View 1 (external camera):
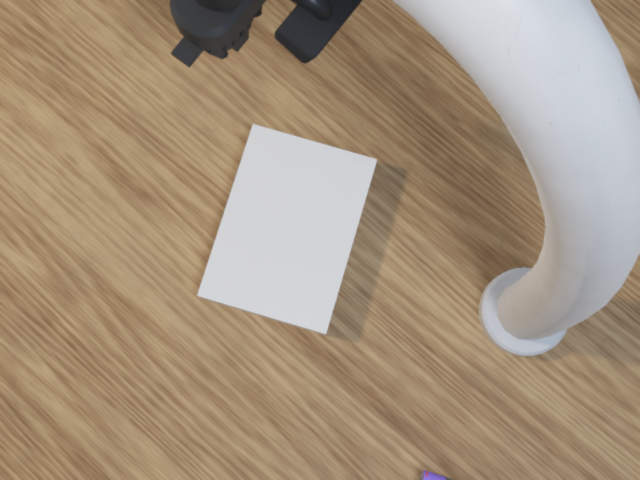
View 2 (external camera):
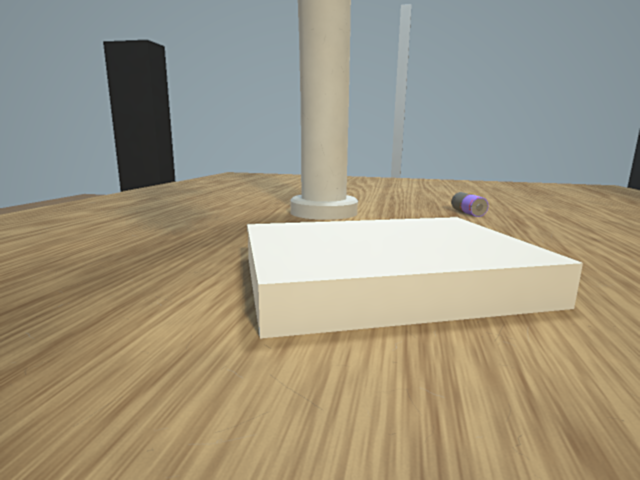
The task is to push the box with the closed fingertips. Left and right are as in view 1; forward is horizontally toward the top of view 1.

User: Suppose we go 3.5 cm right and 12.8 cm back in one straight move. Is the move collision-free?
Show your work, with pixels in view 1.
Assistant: Path of the gripper's tip: (233, 38) to (273, 187)
Height above the table: 19.9 cm to 19.9 cm
Nothing is in the way.
Answer: Yes
